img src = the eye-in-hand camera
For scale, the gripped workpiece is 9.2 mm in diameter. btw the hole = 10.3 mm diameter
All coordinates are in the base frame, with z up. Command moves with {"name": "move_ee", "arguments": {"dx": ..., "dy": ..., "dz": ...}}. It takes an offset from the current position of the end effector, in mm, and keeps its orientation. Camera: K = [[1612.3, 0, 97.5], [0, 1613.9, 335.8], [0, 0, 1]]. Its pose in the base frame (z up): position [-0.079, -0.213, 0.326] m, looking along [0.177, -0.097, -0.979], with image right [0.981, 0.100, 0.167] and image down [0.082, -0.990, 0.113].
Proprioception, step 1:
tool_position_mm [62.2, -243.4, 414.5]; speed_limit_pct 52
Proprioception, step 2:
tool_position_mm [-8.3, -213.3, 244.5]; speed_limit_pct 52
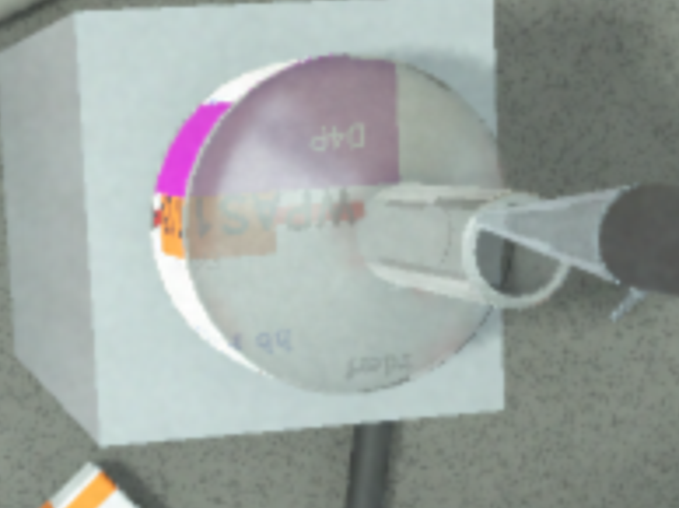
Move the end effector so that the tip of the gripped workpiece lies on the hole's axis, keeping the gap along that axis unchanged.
{"name": "move_ee", "arguments": {"dx": 5.1, "dy": -2.9, "dz": 0.0}}
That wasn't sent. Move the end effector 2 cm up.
{"name": "move_ee", "arguments": {"dx": 0.0, "dy": 0.0, "dz": 20.0}}
